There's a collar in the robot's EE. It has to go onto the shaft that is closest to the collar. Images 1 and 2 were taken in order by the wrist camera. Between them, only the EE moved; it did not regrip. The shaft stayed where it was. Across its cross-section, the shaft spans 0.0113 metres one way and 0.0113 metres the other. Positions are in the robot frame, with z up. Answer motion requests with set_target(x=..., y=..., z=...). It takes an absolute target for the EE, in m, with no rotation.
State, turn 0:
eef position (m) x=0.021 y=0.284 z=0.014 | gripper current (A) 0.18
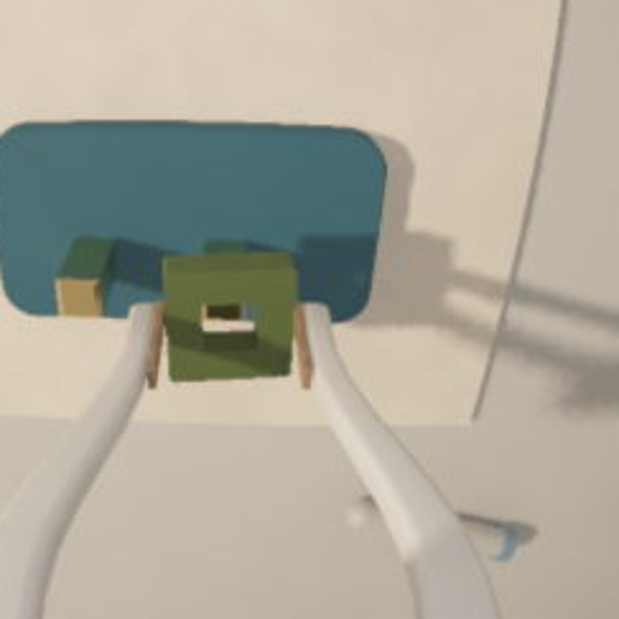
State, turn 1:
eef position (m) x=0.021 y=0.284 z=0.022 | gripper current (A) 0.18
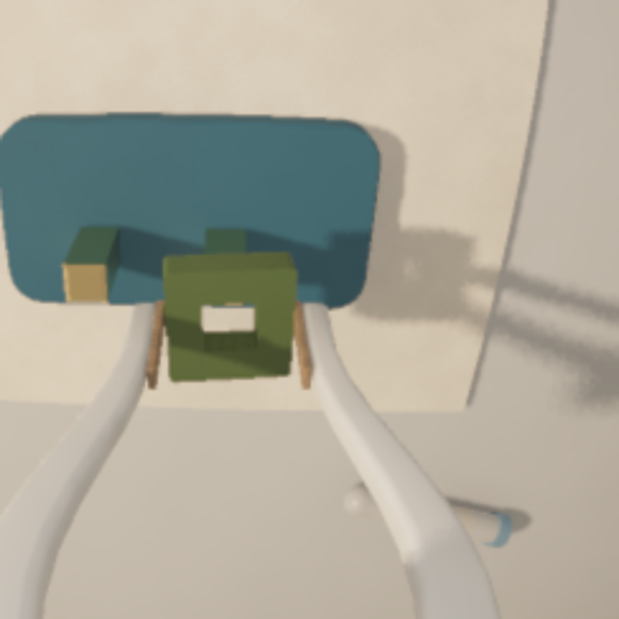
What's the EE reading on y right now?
0.284
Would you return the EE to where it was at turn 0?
set_target(x=0.021, y=0.284, z=0.014)
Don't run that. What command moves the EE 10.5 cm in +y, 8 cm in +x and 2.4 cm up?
set_target(x=0.101, y=0.389, z=0.046)
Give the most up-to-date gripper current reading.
0.18 A
